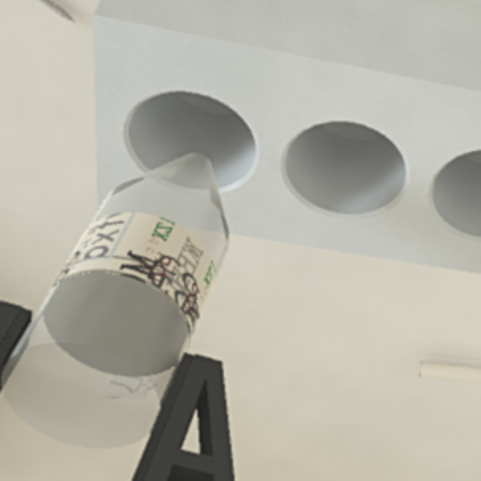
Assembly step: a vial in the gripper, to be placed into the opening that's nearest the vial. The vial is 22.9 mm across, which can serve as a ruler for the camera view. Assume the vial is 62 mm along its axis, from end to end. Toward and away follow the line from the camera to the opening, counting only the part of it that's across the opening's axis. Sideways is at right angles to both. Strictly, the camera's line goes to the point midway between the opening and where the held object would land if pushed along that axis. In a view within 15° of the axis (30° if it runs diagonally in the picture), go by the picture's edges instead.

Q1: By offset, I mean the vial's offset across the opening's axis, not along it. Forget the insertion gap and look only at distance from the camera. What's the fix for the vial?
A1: Move it away from the camera.
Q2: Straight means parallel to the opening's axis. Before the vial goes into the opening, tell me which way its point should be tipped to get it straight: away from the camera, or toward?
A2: Toward
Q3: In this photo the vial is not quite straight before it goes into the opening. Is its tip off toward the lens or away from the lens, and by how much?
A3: Away from the lens, 3°
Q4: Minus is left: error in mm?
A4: 2.2 mm
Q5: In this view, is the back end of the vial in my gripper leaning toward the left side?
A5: Yes
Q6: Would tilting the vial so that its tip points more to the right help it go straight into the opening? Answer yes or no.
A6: no
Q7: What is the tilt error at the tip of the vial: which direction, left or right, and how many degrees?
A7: Right, 4°
